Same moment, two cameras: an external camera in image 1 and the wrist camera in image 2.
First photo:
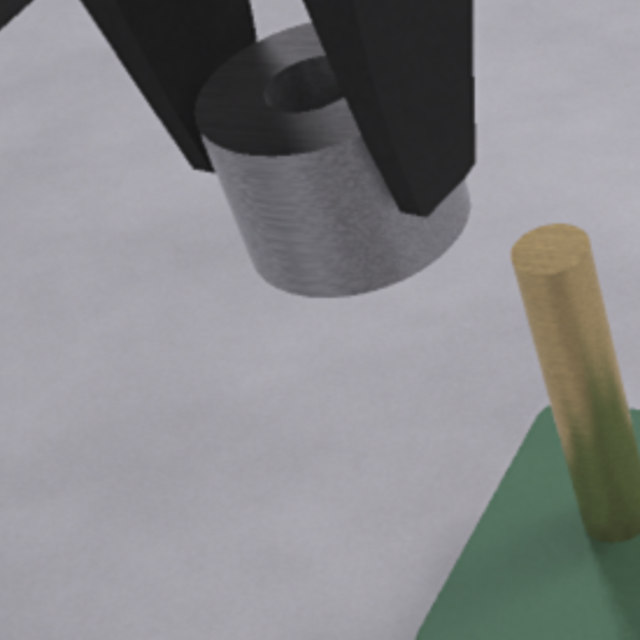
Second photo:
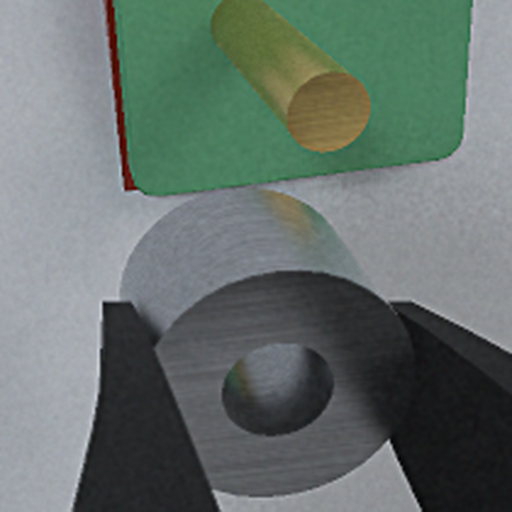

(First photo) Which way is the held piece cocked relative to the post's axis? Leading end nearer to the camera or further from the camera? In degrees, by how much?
Further, 1°

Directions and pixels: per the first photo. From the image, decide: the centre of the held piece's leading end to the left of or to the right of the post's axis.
Left

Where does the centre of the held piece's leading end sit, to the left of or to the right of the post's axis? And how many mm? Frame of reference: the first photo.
Left, 21 mm

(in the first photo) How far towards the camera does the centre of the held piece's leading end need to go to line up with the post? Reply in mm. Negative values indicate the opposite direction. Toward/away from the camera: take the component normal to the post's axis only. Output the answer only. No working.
-4

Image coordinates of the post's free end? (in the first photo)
(550, 248)

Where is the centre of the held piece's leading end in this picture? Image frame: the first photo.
(360, 225)

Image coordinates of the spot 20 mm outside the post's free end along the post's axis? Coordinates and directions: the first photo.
(515, 112)

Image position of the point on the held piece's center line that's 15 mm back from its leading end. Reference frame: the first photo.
(324, 117)

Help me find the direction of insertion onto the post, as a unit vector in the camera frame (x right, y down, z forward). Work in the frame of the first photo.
[0.17, 0.72, 0.67]

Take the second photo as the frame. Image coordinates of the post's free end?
(328, 112)

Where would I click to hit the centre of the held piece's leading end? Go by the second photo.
(233, 292)

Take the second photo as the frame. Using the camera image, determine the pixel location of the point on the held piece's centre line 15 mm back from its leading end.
(265, 365)

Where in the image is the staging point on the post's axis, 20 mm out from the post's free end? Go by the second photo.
(389, 174)

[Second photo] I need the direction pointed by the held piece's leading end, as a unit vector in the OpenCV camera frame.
[-0.01, -0.44, 0.90]

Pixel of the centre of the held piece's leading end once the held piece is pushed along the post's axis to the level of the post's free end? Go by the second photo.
(210, 240)

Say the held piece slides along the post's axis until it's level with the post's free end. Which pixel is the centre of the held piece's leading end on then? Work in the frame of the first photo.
(390, 315)

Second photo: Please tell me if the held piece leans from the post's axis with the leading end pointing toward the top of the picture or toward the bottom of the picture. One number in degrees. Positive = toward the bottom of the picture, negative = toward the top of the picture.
0
